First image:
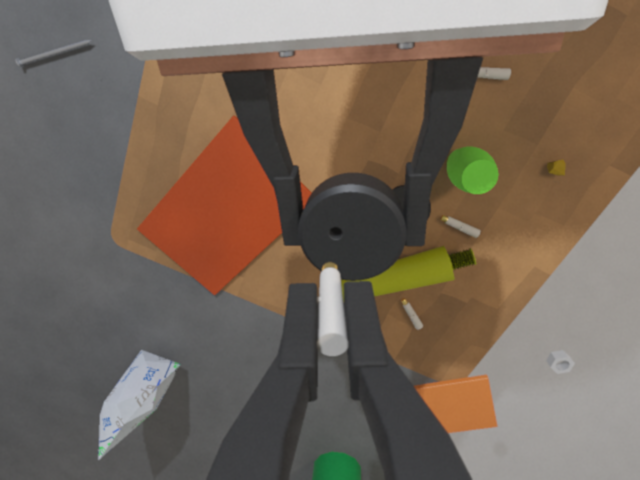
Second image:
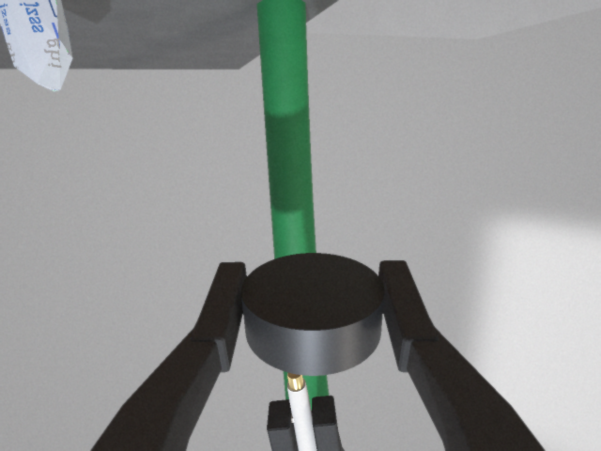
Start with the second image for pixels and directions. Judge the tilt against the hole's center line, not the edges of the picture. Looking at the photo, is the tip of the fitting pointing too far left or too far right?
It's pointing too far left.
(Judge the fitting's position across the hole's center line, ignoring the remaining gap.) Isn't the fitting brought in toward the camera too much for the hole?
No
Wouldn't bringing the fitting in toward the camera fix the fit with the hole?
Yes
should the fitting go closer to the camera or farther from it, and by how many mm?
closer to the camera, 3.4 mm
